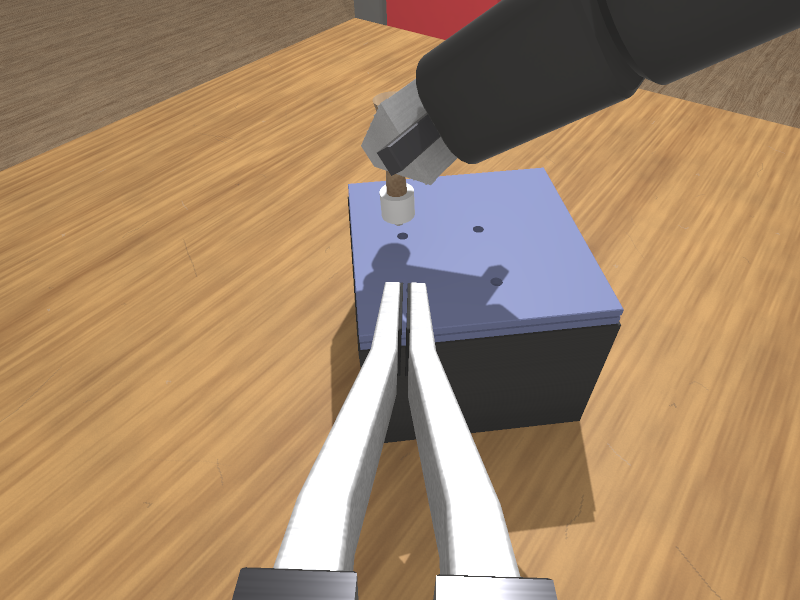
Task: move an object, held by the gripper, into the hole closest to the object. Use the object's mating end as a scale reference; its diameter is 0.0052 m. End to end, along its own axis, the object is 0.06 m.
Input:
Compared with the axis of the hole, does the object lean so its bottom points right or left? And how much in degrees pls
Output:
Right, 2°
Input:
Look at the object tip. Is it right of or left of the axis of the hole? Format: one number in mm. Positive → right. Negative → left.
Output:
-1.6
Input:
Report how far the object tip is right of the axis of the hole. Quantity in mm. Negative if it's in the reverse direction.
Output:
-1.6
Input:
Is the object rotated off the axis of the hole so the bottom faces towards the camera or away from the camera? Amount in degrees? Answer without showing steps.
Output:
Towards, 1°
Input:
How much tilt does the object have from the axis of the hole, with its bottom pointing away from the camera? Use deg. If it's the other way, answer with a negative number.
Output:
-1
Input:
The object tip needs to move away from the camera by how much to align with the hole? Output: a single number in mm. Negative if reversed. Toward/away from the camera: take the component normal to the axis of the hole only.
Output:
3.8
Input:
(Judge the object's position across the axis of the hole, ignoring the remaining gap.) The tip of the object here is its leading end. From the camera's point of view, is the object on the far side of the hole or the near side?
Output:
The near side
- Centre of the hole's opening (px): (402, 236)
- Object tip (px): (398, 223)
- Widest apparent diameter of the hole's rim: 11 px
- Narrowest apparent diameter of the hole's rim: 7 px
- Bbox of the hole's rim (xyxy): [397, 232, 408, 239]
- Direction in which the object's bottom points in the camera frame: [0.05, 0.71, 0.71]
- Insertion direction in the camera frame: [0.03, 0.69, 0.72]
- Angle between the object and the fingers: 54°
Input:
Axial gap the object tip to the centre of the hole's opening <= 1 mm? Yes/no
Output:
No
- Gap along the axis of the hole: 10.9 mm
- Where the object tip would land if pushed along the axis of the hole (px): (399, 241)
